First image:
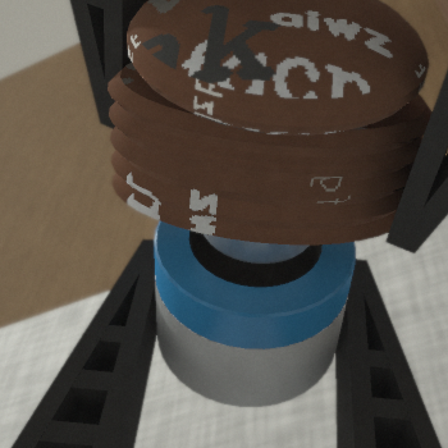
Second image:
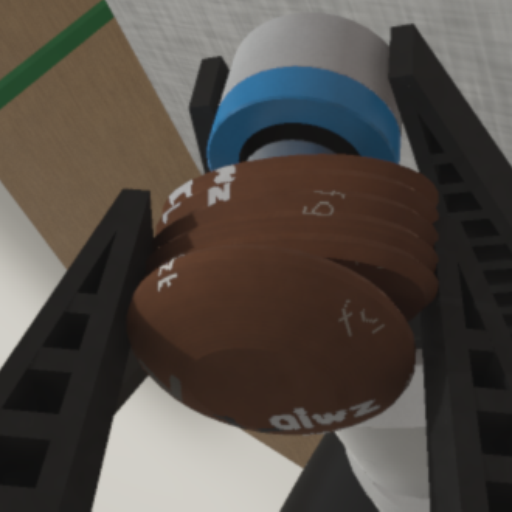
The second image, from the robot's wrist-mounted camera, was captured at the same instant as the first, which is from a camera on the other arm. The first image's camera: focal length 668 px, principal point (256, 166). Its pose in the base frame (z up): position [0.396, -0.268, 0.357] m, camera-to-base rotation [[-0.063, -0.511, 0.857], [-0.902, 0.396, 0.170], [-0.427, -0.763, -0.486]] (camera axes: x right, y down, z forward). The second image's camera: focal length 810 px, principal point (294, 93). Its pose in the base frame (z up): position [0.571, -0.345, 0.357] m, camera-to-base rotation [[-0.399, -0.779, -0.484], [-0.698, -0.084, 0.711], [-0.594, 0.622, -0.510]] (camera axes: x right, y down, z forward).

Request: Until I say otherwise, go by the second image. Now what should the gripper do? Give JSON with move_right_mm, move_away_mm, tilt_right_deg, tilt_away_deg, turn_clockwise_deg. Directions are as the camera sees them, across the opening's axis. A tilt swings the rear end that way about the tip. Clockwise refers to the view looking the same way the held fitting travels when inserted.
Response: {"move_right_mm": 0.0, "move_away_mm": 0.3, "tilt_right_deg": 0, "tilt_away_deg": 2, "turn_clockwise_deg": 0}
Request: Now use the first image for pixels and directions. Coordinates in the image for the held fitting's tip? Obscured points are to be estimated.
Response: (257, 224)
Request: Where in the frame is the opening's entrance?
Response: (255, 237)
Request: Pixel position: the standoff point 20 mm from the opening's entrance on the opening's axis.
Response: (264, 142)
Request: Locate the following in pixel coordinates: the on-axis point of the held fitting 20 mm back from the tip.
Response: (269, 125)
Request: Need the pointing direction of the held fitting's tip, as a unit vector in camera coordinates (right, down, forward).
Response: [-0.09, 0.82, 0.57]
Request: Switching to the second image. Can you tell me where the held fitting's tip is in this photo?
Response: (299, 179)
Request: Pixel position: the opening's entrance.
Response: (301, 168)
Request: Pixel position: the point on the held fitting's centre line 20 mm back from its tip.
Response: (283, 270)
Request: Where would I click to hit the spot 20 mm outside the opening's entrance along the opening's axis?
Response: (285, 259)
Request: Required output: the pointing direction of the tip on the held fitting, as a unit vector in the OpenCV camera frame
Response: [0.13, -0.64, 0.76]
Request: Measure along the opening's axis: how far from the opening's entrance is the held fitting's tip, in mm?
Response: 2.8 mm
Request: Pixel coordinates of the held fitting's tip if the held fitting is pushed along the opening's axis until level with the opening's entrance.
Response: (301, 167)
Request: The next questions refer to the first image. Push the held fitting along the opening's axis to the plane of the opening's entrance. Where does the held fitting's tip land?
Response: (256, 236)
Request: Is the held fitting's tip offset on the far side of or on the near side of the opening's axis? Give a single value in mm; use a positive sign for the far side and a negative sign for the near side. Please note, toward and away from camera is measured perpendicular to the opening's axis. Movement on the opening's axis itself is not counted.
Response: 0.3
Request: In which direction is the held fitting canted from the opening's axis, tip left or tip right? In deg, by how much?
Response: 1 deg left
